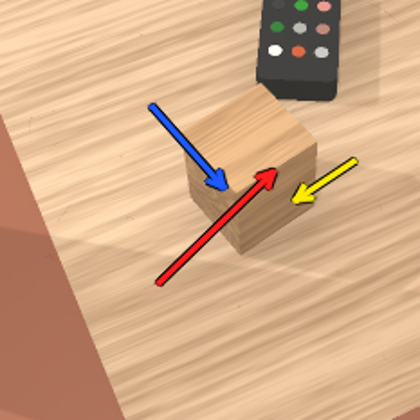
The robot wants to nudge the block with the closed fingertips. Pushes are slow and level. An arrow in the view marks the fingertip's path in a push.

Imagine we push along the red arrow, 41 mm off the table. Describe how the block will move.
It slides, and turns counterclockwise by about 30° (seen from above).
